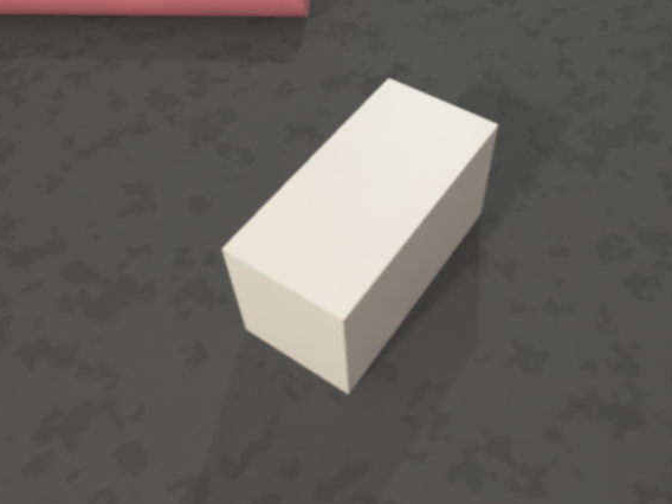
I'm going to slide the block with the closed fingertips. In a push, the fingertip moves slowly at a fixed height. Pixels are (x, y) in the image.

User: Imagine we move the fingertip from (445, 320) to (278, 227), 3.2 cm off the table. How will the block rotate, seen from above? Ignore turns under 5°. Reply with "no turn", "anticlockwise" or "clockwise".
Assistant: clockwise
